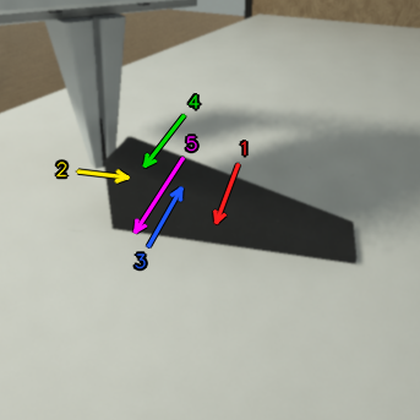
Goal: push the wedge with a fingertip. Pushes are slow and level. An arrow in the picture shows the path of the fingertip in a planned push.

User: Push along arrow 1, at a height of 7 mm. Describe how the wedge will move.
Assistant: It slides, and turns clockwise by about 35° (seen from above).
